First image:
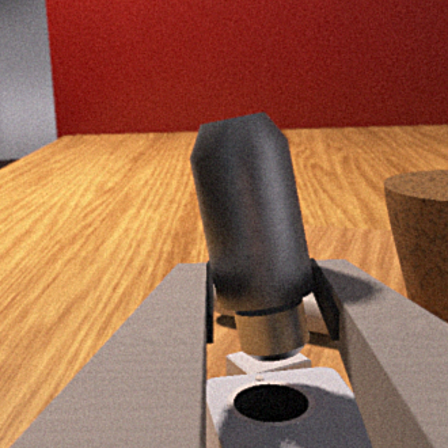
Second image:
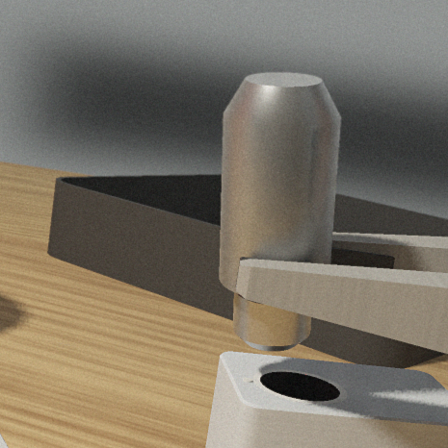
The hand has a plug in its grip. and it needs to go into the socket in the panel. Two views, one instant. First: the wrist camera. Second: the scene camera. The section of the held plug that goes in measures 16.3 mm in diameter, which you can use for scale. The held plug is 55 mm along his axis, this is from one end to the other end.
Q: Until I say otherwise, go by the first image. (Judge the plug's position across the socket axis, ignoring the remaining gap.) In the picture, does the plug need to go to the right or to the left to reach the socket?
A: It needs to go to the left.
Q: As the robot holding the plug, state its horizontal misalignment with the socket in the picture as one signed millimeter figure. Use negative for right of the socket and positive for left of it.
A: -1.5 mm
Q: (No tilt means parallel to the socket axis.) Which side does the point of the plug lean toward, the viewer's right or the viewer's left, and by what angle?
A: The viewer's right, 10°
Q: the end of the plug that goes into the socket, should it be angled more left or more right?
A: left
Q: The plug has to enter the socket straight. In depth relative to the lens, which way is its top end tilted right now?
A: Away from the lens
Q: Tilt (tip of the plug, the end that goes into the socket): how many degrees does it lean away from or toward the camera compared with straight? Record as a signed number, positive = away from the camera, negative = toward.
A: -6°
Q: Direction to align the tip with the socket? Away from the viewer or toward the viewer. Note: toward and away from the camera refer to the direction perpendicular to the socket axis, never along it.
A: toward
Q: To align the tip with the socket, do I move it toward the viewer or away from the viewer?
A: toward
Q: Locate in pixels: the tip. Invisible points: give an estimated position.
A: (276, 352)
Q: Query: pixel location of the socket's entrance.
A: (270, 402)
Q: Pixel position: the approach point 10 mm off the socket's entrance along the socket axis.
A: (270, 361)
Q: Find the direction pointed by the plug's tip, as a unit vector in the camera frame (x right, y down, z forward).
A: [0.19, 0.98, 0.11]
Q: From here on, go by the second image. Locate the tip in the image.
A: (271, 339)
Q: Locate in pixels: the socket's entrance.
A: (299, 386)
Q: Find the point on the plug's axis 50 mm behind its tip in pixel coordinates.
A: (282, 107)
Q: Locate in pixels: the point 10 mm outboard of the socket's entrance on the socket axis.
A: (307, 341)
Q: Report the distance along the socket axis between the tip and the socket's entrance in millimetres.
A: 8.6 mm
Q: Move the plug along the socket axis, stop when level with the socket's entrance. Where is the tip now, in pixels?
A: (264, 377)
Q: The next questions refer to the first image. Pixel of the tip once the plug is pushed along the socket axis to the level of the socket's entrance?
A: (277, 386)
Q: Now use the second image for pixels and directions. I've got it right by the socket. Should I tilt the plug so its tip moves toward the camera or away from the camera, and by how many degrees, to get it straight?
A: Tip toward the camera, 10°
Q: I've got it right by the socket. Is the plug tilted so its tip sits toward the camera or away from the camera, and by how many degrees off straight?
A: Tip away from the camera, 10°
